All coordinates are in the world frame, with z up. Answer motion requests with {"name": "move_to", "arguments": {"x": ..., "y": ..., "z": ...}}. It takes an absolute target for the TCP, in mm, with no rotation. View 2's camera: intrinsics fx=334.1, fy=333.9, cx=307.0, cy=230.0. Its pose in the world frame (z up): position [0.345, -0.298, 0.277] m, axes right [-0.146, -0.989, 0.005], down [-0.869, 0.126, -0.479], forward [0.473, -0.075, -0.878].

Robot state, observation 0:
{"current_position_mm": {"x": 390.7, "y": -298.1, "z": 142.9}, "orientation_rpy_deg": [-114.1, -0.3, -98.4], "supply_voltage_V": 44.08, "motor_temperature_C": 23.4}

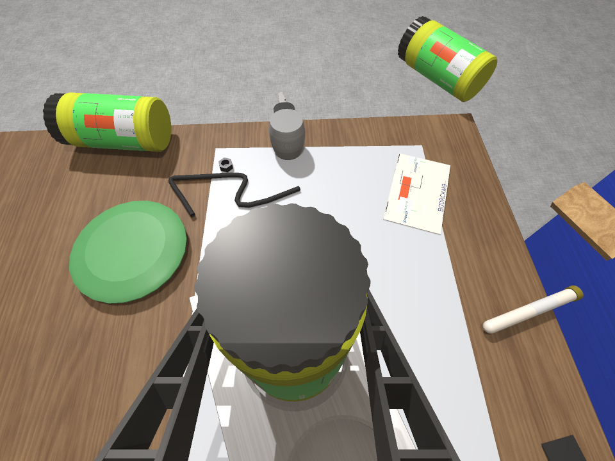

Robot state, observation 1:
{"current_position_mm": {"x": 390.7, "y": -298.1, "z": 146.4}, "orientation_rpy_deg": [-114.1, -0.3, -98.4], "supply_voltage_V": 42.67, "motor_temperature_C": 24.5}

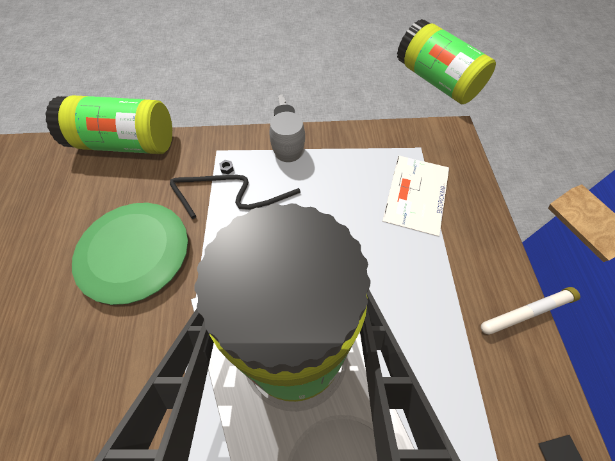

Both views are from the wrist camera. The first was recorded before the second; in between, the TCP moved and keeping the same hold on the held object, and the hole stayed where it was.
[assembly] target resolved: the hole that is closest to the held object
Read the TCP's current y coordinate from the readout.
-298.1 mm
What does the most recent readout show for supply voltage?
42.67 V
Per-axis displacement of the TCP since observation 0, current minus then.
{"x": 0.0, "y": 0.0, "z": 3.5}
